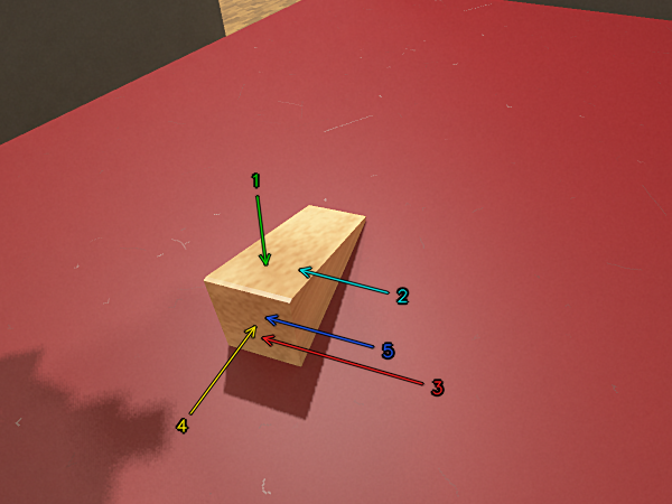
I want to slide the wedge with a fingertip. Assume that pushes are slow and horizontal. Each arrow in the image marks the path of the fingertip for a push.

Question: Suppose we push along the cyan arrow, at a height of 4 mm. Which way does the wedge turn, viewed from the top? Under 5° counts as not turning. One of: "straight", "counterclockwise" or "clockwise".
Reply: counterclockwise

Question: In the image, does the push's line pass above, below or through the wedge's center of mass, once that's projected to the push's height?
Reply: Above it

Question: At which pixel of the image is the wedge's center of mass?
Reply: [292, 275]

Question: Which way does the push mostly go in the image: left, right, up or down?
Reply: left

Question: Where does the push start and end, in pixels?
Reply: From [387, 292] to [300, 270]
